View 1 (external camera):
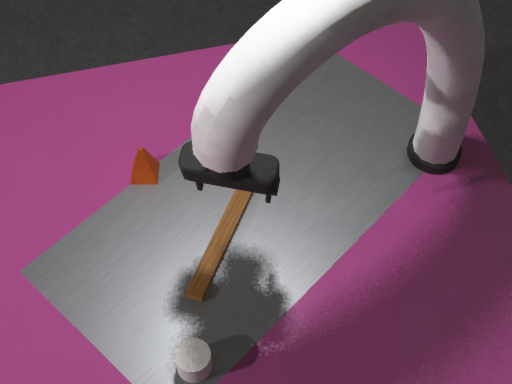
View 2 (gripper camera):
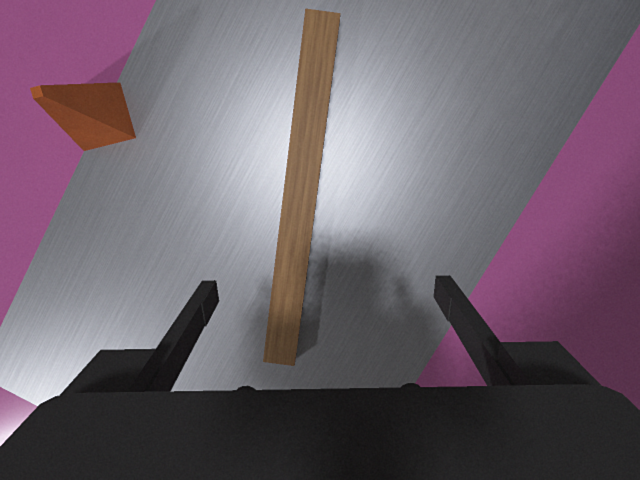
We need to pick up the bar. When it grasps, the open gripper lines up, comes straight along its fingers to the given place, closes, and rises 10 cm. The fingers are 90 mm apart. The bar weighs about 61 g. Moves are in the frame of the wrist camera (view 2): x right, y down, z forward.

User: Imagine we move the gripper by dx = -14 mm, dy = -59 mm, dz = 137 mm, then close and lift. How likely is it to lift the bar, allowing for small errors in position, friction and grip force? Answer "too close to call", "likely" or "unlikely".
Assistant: likely

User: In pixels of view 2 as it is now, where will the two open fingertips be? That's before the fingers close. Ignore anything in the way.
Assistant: (249, 193) and (361, 190)

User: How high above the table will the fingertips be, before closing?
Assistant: 9 mm
